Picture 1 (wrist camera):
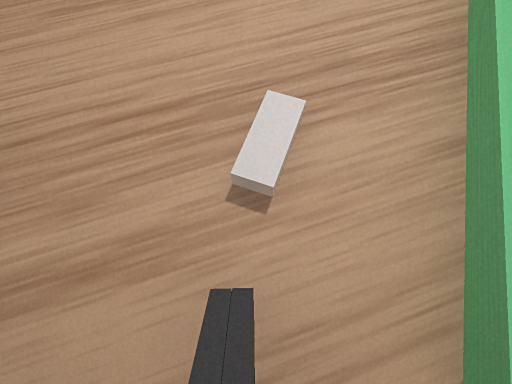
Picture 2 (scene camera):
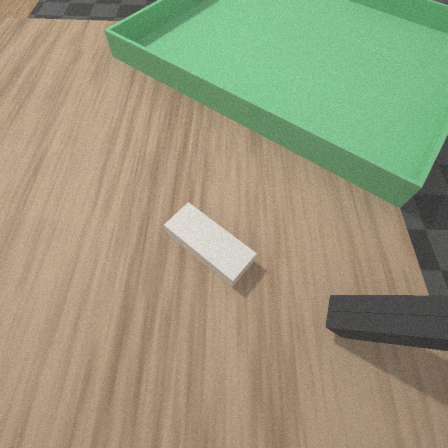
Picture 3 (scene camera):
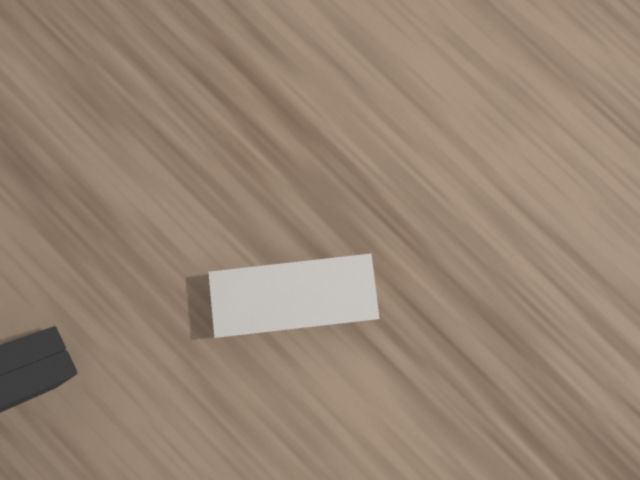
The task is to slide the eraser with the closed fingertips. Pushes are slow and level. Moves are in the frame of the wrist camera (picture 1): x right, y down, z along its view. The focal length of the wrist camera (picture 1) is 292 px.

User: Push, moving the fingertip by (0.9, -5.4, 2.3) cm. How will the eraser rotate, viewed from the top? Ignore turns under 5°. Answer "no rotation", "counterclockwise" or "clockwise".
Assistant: no rotation
